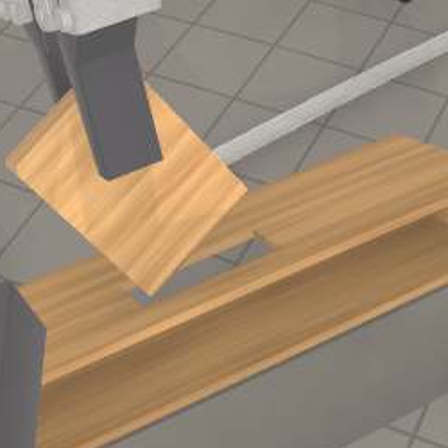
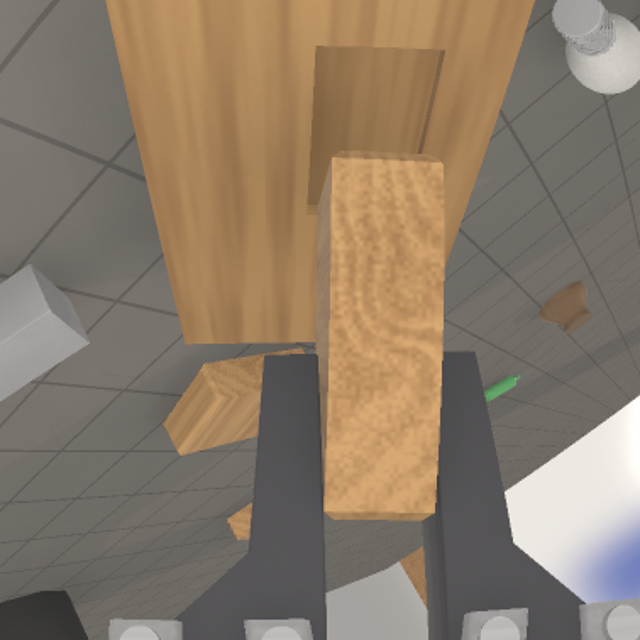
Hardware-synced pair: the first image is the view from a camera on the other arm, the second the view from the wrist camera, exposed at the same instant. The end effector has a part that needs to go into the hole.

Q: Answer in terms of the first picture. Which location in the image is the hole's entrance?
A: (200, 266)
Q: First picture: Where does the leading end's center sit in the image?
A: (191, 238)
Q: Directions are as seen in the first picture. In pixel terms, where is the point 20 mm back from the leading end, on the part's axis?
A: (131, 179)
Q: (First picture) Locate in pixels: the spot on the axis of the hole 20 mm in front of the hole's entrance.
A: (177, 185)
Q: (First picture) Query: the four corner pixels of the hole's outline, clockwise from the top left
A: (119, 285), (252, 229), (283, 247), (142, 308)
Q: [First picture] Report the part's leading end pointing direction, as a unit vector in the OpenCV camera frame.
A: [0.59, 0.58, 0.56]
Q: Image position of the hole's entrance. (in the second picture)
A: (368, 141)
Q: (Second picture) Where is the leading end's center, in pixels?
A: (371, 179)
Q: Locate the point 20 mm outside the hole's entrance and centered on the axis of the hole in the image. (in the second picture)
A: (382, 259)
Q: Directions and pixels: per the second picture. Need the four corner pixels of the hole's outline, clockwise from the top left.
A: (315, 46), (445, 50), (406, 215), (306, 214)
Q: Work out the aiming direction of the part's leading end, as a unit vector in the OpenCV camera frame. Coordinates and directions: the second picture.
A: [0.02, -1.00, -0.09]
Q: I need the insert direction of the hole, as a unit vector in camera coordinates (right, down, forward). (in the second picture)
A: [0.00, -0.93, 0.38]
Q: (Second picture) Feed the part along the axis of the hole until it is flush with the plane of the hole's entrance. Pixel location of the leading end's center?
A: (366, 141)
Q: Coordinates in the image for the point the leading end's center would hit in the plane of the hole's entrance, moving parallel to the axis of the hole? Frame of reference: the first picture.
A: (199, 266)
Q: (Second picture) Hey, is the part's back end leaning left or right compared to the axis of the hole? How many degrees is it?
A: left, 7°
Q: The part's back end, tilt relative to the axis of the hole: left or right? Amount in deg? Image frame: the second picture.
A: left, 7°
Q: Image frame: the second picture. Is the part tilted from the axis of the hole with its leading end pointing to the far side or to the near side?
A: near side
